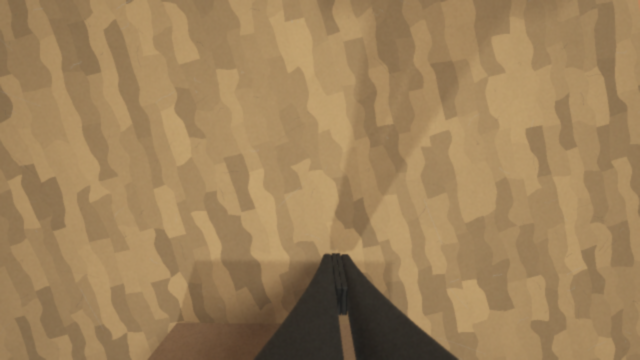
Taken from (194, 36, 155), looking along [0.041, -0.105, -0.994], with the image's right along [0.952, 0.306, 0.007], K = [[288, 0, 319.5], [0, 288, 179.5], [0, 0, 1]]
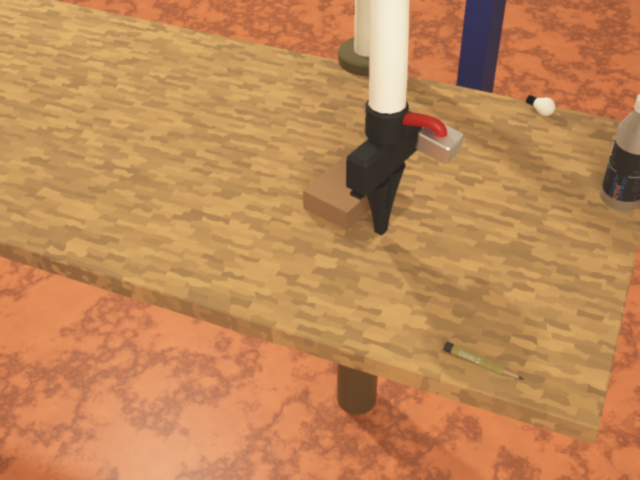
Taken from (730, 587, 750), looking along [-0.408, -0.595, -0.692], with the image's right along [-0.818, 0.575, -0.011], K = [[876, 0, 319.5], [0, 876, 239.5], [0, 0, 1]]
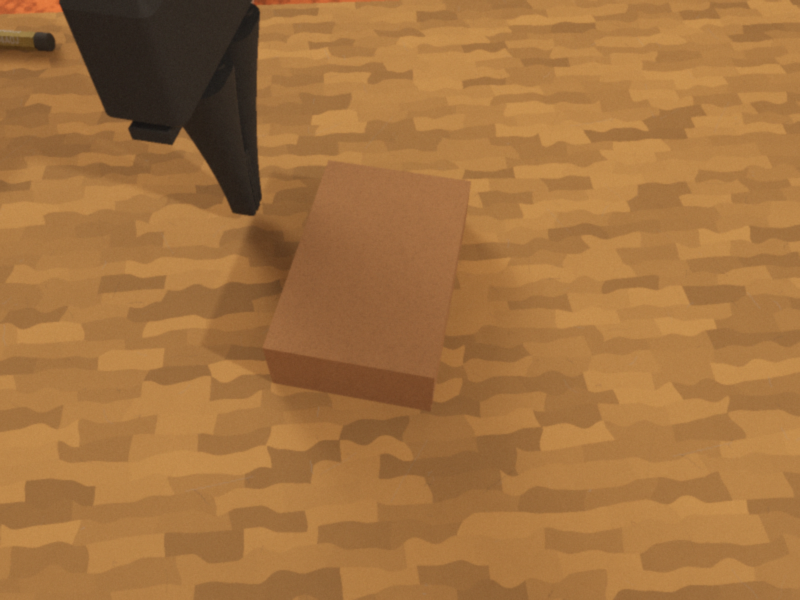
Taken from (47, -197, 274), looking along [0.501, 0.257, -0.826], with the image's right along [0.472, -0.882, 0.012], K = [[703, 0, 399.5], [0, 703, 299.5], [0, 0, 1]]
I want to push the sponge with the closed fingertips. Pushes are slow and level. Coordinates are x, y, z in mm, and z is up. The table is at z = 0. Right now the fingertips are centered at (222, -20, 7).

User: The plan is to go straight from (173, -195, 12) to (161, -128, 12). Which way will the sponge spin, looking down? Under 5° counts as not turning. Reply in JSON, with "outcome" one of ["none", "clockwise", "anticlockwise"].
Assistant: {"outcome": "clockwise"}
